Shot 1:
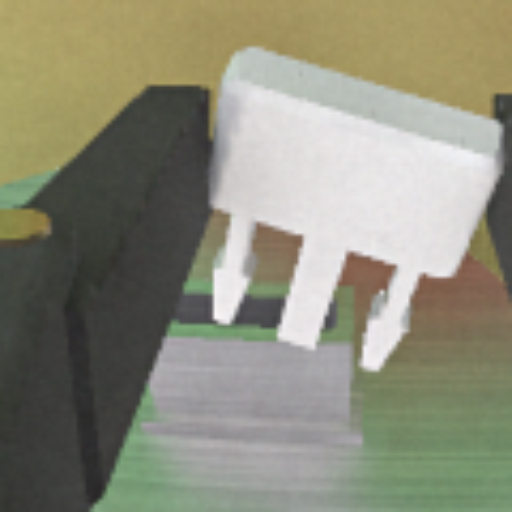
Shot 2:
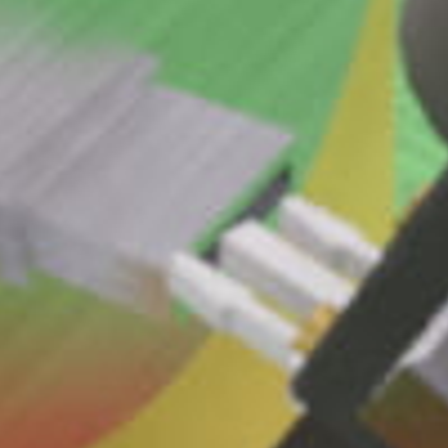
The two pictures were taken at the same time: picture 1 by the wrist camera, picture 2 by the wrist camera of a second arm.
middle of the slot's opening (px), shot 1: (244, 310)
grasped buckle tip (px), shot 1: (299, 332)
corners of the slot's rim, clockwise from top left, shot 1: (156, 290), (338, 298), (336, 330), (151, 321)
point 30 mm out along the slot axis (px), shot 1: (226, 149)
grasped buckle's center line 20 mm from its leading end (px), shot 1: (332, 225)
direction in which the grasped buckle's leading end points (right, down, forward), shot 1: [-0.17, 0.77, 0.62]
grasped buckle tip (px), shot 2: (232, 241)
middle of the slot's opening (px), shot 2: (238, 230)
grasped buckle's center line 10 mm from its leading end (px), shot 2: (297, 284)
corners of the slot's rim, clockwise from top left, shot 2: (290, 157), (292, 189), (185, 305), (181, 274)
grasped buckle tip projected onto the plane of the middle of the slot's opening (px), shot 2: (199, 228)
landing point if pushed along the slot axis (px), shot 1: (299, 352)
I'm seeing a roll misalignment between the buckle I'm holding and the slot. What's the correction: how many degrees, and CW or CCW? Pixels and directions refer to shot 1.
12° CCW
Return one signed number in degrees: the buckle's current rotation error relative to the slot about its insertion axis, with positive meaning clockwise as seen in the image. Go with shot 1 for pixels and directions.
12
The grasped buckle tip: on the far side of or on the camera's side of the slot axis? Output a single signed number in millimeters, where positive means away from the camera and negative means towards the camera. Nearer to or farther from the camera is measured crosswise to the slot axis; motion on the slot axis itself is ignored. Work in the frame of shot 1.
-6.8
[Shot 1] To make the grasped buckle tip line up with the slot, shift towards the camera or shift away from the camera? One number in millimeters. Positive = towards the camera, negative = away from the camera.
-6.8
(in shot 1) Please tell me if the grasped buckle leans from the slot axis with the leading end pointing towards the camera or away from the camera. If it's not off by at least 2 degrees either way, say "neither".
neither
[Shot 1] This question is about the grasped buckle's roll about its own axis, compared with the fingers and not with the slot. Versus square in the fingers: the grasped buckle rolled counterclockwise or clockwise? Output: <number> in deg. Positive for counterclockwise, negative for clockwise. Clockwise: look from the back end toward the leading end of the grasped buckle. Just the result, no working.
-12
